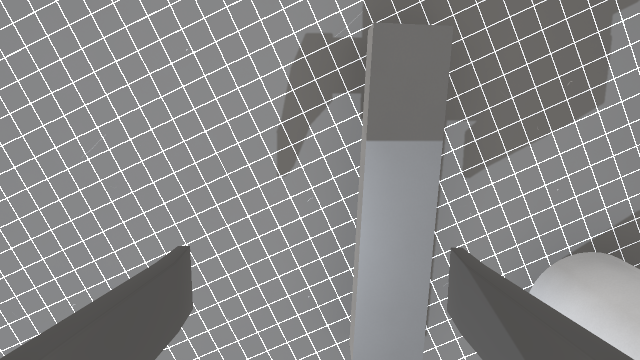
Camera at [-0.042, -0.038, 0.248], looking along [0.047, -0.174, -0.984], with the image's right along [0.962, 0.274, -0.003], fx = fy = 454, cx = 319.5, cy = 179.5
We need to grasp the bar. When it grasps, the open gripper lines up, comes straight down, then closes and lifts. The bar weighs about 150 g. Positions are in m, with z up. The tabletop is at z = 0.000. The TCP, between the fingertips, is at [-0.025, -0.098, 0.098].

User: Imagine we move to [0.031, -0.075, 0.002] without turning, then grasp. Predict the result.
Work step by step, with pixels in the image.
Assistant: Open fingertips: [347, 197] and [510, 198]
Their height above the table: 0.002 m
Way in: clear.
The fingers overlap it by 0.023 m from their tips.
Width at the pads: 0.037 m
Once gripped, the pads press on it head-on.
Weight: about 150 g
Center of mass: [395, 202], 0.001 m horizontally from the middle of where it's gripped
The pads can hold that.
Answer: It's held firmly, and lifts cleanly.

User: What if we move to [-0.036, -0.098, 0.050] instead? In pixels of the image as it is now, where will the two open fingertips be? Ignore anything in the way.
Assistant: [196, 230] and [395, 231]

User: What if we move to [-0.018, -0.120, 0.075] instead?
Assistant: [212, 308] and [433, 309]

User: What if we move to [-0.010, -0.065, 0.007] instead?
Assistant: [279, 162] and [447, 163]

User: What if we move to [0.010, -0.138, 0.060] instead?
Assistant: [270, 344] and [470, 346]
